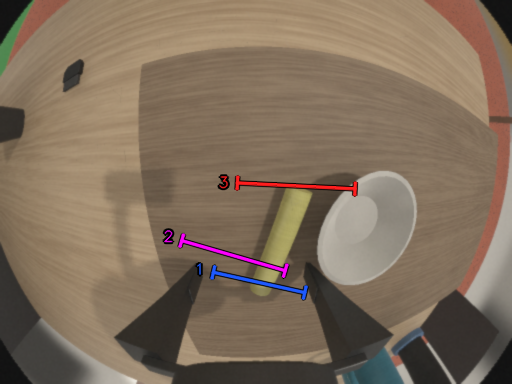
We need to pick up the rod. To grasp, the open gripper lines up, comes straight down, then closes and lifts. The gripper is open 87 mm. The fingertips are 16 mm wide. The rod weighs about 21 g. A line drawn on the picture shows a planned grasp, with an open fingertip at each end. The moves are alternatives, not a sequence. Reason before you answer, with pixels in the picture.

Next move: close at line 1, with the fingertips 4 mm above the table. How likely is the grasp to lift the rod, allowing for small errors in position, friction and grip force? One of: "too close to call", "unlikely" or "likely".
Open fingertips: [213, 272] and [304, 292]
Way in: clear.
The fingers overlap it by 14 mm from their tips.
Width at the pads: 18 mm
Once gripped, the pads press on it head-on.
Weight: about 21 g
Center of mass: [278, 246], 43 mm horizontally from the middle of where it's gripped
The pads can hold that.
Answer: likely

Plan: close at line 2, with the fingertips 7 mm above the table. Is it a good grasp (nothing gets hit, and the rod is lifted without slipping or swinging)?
Open fingertips: [181, 240] and [285, 270]
Way in: clear.
The fingers overlap it by 11 mm from their tips.
Width at the pads: 22 mm
Once gripped, the pads press on it head-on.
Weight: about 21 g
Center of mass: [278, 246], 22 mm horizontally from the middle of where it's gripped
The pads can hold that.
Answer: Yes.
